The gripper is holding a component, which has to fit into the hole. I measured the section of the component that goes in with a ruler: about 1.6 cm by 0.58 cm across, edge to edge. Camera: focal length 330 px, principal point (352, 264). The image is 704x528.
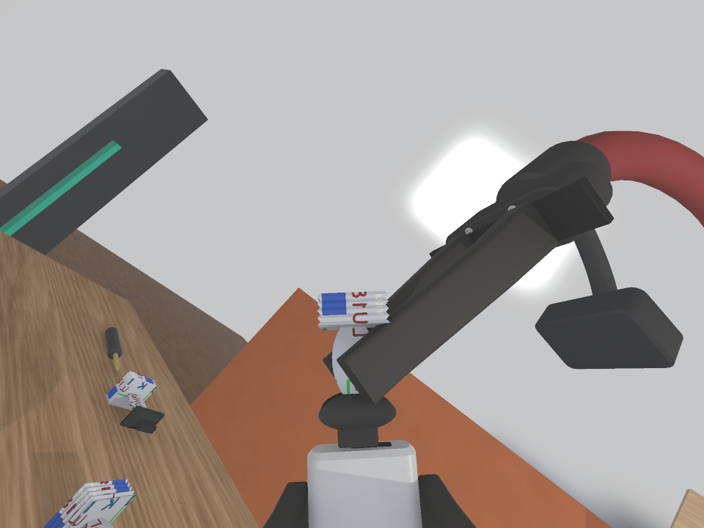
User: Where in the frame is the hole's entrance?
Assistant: (371, 445)
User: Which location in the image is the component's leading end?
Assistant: (358, 445)
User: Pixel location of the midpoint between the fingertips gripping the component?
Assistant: (346, 380)
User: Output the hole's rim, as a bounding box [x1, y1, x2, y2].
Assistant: [350, 441, 392, 448]
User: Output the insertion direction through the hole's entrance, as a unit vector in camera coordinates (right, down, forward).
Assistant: [0.05, 0.97, -0.22]
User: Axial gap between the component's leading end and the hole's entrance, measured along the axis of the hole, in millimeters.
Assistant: 0.9 mm
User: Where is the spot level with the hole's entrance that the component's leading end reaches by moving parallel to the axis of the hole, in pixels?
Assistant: (358, 447)
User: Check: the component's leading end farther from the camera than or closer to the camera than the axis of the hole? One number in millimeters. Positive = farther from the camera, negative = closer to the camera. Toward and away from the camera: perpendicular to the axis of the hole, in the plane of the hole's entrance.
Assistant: -2.7
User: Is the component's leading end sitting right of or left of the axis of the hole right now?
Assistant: left
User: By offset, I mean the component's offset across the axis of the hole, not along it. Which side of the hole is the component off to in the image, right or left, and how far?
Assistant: Left, 5.2 mm
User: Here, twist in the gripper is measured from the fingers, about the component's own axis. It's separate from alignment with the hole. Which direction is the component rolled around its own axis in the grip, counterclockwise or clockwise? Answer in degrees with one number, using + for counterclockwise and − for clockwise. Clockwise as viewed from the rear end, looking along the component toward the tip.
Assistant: -22
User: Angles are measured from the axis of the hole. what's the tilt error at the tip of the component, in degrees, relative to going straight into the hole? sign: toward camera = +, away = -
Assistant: +2°
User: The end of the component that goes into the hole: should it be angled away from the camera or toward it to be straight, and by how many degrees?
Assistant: Away from the camera, 2°
